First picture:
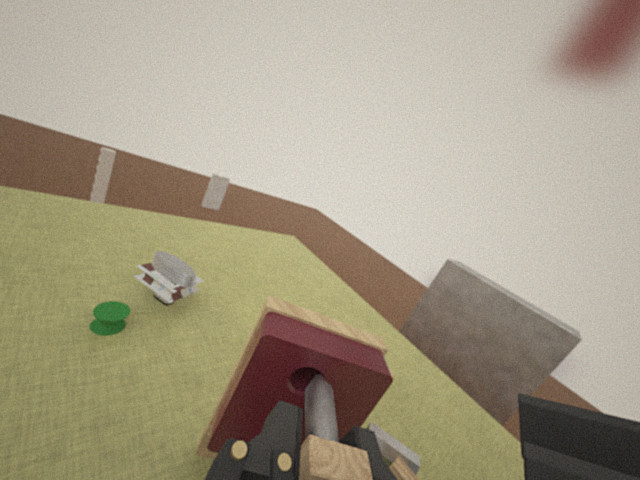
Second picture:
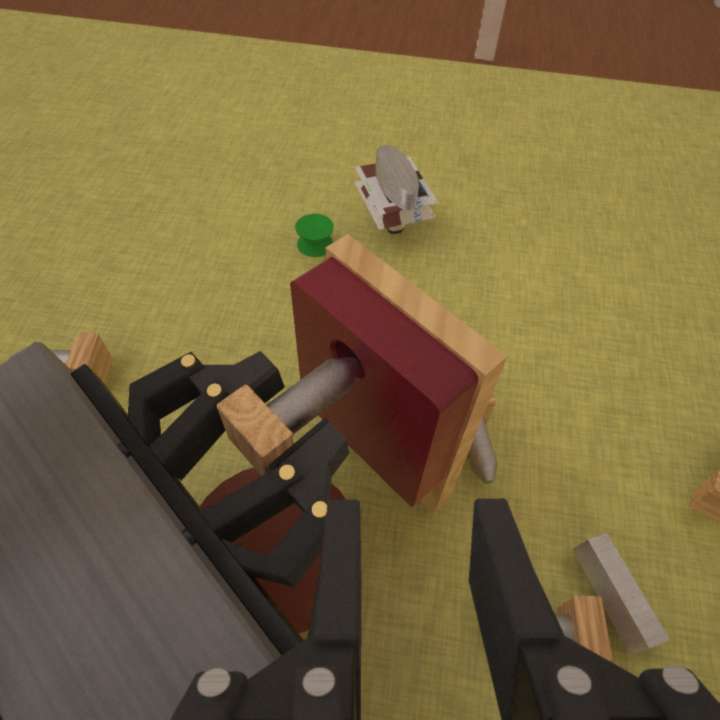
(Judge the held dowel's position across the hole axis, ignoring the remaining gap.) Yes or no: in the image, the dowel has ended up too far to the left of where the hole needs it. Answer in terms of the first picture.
No

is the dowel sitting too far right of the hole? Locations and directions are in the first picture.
yes

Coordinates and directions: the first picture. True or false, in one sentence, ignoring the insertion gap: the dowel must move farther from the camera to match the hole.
True, it must move farther from the camera.

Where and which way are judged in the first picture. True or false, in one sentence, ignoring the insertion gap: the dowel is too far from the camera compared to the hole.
False, it is not too far from the camera.

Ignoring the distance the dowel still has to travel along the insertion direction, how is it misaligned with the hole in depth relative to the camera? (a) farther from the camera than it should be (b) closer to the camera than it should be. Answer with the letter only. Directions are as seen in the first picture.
b
